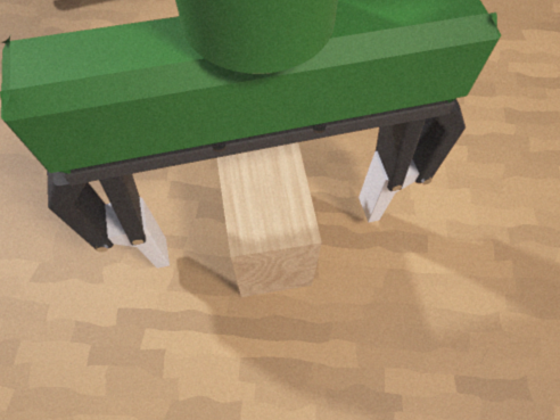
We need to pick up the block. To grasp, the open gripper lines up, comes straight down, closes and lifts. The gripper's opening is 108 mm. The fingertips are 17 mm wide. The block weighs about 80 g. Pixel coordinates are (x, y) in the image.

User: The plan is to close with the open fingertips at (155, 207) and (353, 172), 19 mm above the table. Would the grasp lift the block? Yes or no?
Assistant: Yes
